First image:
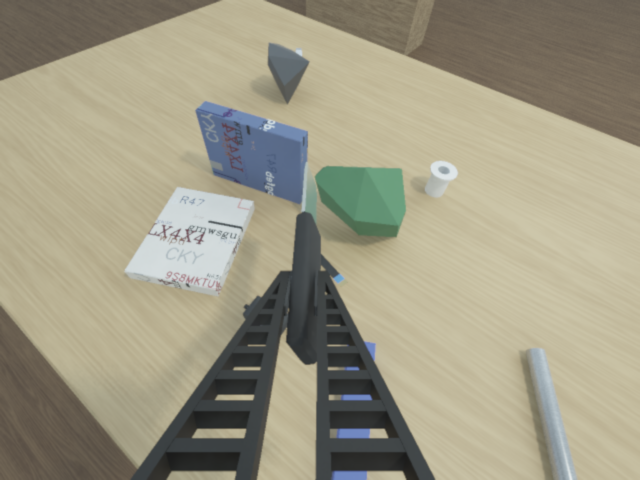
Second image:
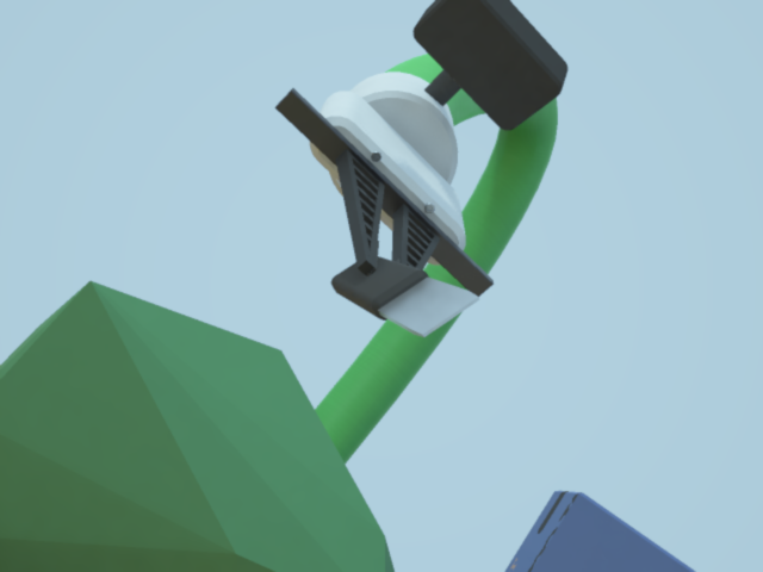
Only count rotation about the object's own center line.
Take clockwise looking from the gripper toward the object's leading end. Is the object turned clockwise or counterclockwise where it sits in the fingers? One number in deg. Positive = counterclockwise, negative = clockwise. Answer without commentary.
+16

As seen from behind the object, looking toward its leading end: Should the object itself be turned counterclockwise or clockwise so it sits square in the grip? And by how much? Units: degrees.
clockwise, 16 deg

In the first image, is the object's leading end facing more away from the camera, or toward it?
away

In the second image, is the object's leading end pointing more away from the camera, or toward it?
toward

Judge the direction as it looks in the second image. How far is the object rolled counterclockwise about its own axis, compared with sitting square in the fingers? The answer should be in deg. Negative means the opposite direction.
-16
